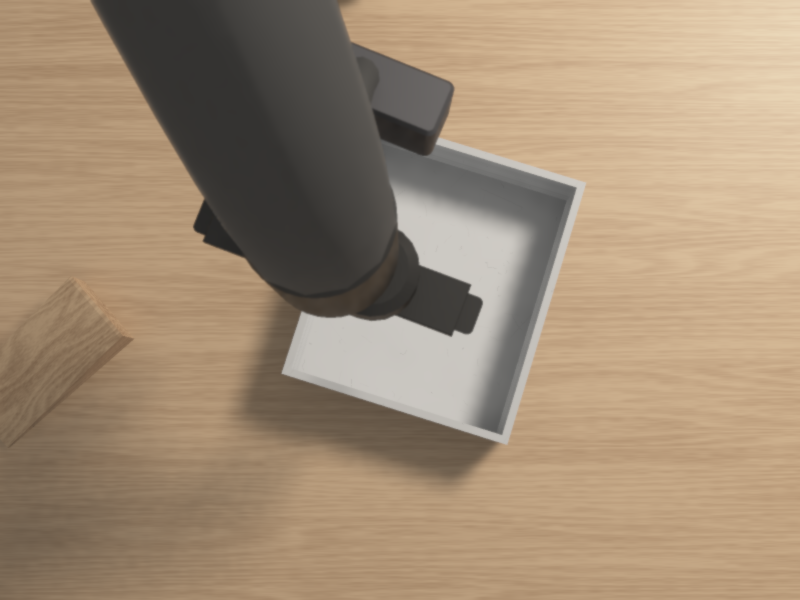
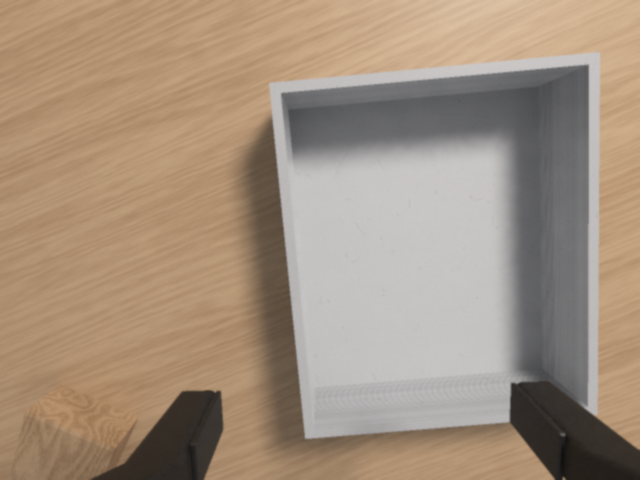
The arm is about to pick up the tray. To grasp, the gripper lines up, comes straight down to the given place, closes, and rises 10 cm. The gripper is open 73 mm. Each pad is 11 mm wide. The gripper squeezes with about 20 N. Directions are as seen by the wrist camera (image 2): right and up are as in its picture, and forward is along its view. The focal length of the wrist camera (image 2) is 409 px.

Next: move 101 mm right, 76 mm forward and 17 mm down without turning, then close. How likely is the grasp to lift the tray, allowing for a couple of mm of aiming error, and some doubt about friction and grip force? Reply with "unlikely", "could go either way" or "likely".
likely
